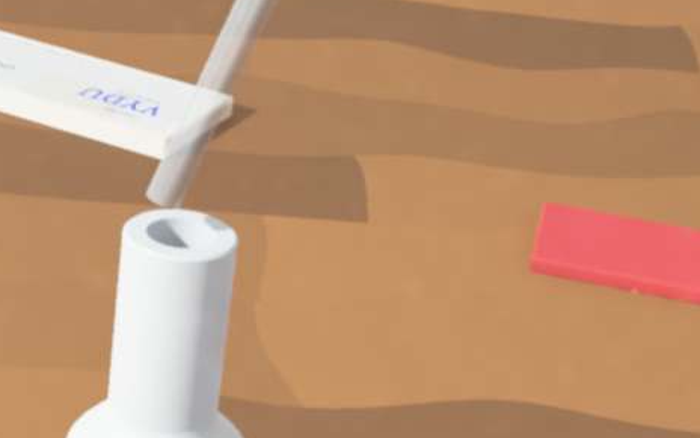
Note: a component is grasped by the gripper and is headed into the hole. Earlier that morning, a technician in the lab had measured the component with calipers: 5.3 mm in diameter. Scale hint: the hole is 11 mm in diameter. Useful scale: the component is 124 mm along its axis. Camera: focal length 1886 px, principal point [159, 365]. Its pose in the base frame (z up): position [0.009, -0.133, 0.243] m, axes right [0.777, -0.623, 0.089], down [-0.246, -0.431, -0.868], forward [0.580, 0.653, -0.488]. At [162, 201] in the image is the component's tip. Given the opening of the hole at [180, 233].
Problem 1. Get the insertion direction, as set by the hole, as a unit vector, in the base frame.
[0.00, 0.00, -1.00]
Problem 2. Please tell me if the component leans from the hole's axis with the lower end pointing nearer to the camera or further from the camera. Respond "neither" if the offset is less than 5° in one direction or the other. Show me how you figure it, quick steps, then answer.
If it were straight, the component would be seen about 66° from end-on
It's seen about 74° from end-on
Its tail end leans 74 - 66 = 8° further from the camera, so its lower end points nearer to the camera
=> Nearer
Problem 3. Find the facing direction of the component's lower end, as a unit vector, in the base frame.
[-0.32, 0.12, -0.94]
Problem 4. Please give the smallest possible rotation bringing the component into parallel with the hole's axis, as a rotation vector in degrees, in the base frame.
[-7, -19, 0]
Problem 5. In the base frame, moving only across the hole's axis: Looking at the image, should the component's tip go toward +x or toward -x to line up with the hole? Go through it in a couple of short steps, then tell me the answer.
Move to the right ≈ 3.4 mm, along [0.75, -0.66, 0.00]
Move further from the camera ≈ 0.7 mm, along [0.66, 0.75, 0.00]
x: 3.4 × 0.75 + 0.7 × 0.66 = 3.0 mm
=> +x
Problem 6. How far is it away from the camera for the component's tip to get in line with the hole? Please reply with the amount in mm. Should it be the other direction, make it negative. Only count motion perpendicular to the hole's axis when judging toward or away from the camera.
0.7
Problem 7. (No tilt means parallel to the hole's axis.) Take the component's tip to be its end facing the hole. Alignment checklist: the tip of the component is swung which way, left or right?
left
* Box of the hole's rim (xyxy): [145, 217, 216, 248]
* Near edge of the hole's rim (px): [179, 248]
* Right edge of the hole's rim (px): [216, 236]
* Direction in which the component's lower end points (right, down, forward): [-0.41, 0.84, 0.35]
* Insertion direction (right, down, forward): [-0.09, 0.87, 0.49]
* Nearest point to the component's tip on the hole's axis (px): [184, 201]
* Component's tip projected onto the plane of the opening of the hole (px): [158, 232]
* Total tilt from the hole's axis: 20°
